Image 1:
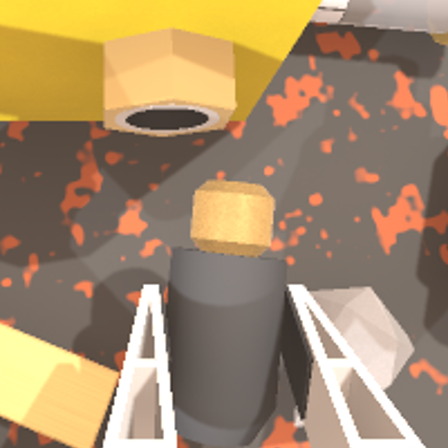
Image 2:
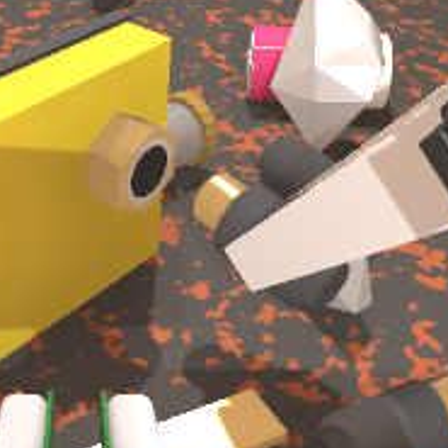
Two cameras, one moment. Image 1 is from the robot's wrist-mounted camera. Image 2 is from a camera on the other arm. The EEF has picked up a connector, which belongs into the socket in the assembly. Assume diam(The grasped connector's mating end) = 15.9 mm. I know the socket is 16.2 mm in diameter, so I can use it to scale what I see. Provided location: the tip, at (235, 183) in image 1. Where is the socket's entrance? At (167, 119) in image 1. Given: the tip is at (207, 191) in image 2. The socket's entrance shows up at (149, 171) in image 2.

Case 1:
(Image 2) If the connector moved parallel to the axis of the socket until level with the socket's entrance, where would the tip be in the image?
(178, 177)
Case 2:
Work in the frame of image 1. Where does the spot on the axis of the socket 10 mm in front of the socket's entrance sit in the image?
(168, 169)
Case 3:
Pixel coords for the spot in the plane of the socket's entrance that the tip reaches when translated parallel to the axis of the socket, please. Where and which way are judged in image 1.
(232, 130)
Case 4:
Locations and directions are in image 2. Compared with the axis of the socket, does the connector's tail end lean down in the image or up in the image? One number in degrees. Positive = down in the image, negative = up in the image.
10
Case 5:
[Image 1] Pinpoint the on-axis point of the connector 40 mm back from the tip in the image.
(216, 388)
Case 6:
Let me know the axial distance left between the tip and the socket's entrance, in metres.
0.0110 m
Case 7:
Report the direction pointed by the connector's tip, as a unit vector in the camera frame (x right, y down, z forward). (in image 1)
[0.11, -0.98, 0.14]
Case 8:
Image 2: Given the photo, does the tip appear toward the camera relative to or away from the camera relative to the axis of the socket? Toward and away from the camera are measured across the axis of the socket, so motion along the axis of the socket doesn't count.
Away
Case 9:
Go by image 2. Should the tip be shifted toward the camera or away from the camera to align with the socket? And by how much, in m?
Toward, 0.0165 m
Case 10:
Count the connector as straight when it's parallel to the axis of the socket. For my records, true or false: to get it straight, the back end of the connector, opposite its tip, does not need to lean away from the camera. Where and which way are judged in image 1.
True
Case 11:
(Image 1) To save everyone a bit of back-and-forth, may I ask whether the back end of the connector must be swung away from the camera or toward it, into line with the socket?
Toward
